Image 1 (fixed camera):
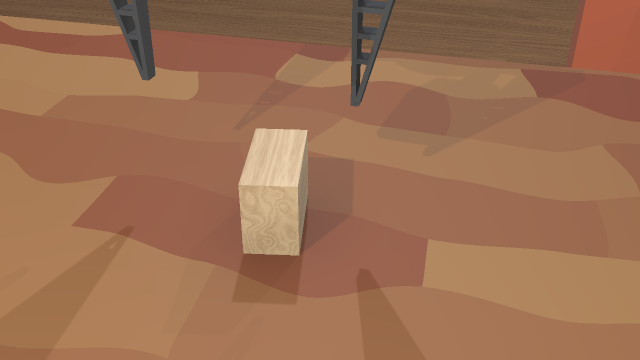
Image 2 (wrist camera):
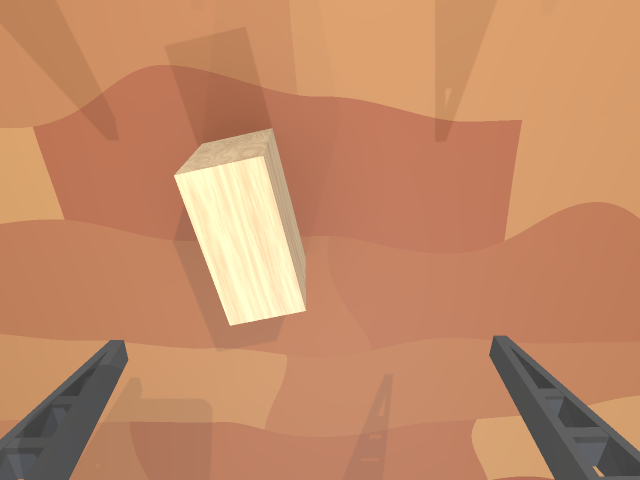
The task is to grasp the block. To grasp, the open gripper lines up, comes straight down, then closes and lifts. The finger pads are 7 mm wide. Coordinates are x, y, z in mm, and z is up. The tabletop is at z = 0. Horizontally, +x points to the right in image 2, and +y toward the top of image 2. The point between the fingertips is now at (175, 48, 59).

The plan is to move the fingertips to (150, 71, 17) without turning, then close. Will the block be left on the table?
No

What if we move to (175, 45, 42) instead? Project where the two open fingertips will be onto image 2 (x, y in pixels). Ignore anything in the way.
(148, 321) and (469, 318)

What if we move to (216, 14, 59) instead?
(280, 434) and (599, 428)
